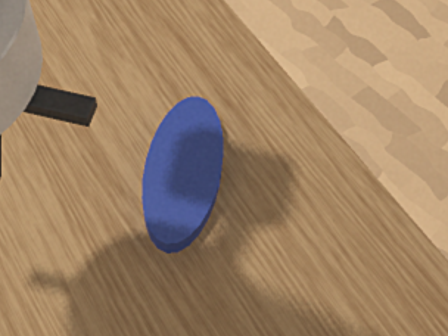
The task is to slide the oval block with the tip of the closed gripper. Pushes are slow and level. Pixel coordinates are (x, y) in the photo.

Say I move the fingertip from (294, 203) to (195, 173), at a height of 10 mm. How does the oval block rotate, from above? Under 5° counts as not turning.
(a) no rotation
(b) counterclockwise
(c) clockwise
a
